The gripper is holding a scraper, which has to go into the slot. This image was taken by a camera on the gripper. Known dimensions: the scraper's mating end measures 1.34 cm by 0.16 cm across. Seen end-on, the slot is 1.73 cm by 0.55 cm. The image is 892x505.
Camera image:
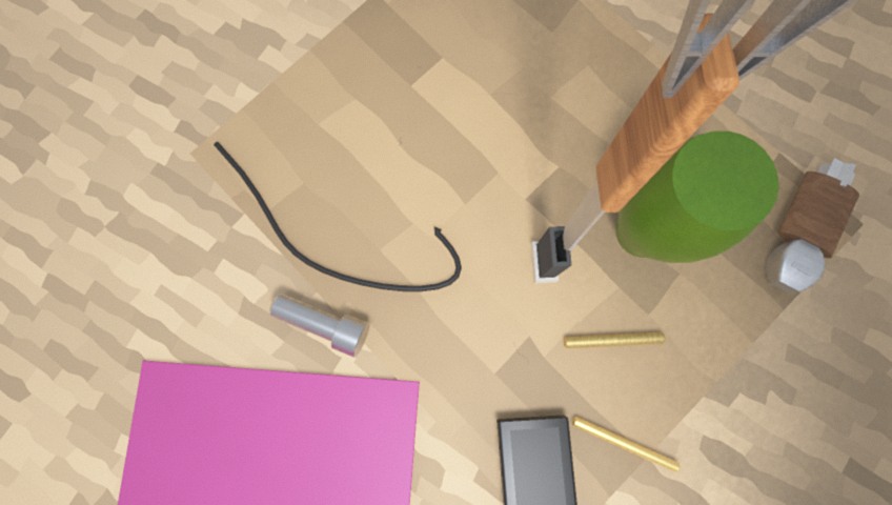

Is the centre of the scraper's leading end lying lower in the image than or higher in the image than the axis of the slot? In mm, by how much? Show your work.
Tip at x=564, y=242, slot at x=560, y=245
Gap along the axis ≈ 10.4 mm
Pushed straight in, it lands at x=560, y=246
Its miss has a component of 0.2 px toward the bottom of the picture
Scale that way ≈ 1.81 px/mm
Offset = 0.2 / 1.81 = 0.1 mm
Final answer: lower, 0.1 mm
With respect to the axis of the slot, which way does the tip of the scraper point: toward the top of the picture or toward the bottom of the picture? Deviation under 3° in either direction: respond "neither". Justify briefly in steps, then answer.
Tip at x=564, y=242
50 mm back along its center line: x=591, y=208
If it were straight, that would be at x=588, y=219
The difference has a component of 10.5 px toward the top of the picture
At about 2.27 px/mm, that's 10.5 / 2.27 = 4.6 mm
Its back end leans asin(4.6 / 50) = 5° that way, so its tip points toward the bottom of the picture
Final answer: down
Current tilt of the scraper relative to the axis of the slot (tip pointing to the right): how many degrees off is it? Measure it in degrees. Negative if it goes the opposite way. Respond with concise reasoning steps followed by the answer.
Tip at x=564, y=242
50 mm back along its center line: x=591, y=208
If it were straight, that would be at x=588, y=219
The difference has a component of 3.7 px to the right
At about 2.35 px/mm, that's 3.7 / 2.35 = 1.6 mm
Its back end leans asin(1.6 / 50) = 2° that way, so its tip points to the left
Final answer: -2
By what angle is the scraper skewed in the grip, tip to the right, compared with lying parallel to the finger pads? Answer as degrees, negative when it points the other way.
-2
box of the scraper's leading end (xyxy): [563, 236, 565, 248]
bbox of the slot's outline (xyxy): [554, 230, 567, 261]
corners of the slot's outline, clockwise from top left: x=554, y=230, x=564, y=230, x=567, y=261, x=557, y=261
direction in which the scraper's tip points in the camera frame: [0.00, 0.27, 0.96]
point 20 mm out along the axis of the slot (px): x=568, y=238
